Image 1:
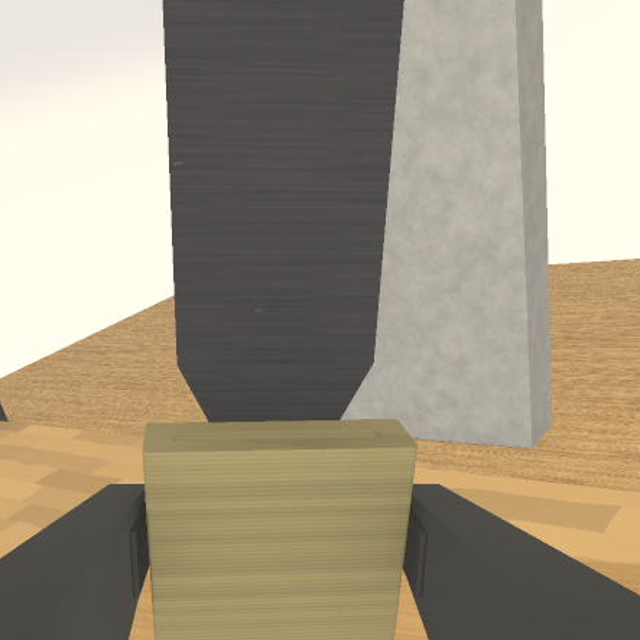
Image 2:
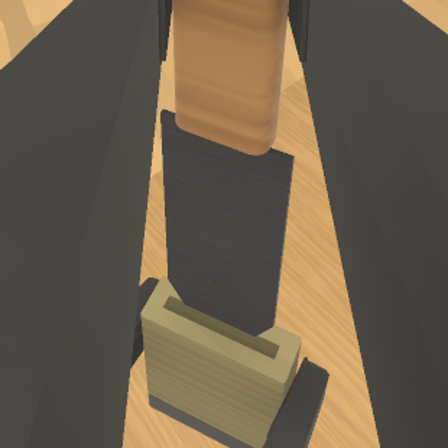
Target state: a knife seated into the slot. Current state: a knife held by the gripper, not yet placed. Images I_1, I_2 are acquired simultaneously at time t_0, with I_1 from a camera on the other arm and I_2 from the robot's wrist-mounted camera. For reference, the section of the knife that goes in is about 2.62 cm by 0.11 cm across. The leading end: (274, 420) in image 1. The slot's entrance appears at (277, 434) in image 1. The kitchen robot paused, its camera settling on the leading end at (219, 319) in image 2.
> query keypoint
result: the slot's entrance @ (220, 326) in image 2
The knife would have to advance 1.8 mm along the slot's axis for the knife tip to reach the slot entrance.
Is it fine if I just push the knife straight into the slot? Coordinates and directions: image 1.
Yes. It's lined up and straight, so slide it straight in.
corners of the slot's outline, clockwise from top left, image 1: (174, 432), (376, 428), (382, 437), (173, 440)
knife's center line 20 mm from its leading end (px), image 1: (278, 268)
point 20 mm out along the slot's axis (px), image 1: (281, 284)
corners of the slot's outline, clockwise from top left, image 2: (169, 295), (280, 345), (274, 359), (162, 307)
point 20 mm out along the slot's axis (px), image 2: (221, 278)
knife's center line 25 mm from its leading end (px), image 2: (221, 256)
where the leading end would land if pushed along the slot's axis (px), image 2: (219, 323)
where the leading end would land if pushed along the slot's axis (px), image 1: (274, 433)
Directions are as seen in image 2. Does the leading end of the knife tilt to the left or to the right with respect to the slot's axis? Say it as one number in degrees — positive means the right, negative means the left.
0
